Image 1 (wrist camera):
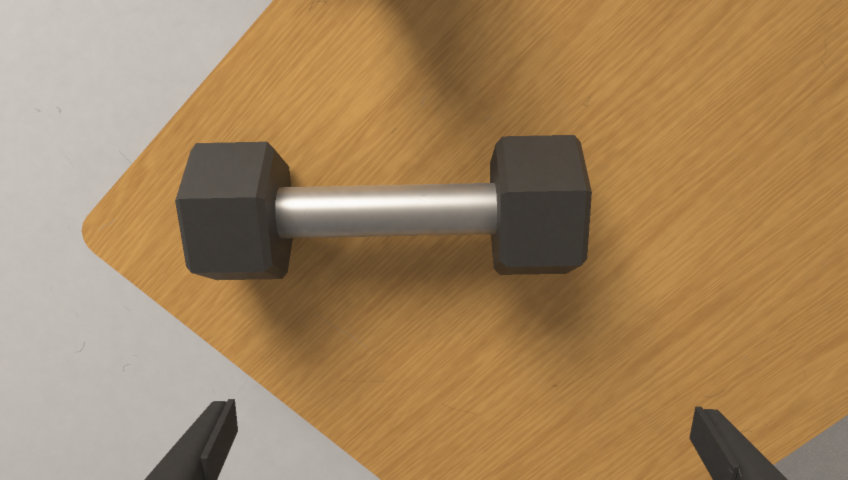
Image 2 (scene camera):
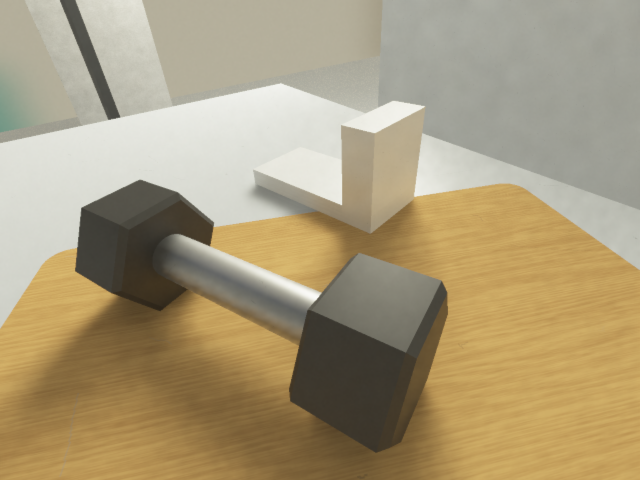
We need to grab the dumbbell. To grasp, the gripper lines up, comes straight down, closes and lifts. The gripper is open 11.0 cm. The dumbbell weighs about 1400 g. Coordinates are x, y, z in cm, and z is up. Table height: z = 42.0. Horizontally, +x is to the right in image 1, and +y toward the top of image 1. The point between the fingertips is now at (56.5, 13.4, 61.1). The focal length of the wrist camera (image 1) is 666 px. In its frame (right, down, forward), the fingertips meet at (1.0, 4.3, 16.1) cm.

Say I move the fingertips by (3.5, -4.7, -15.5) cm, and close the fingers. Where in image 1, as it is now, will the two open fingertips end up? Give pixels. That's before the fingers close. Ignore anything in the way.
(404, 301) and (631, 305)

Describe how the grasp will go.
The fingers miss it, and close on air.
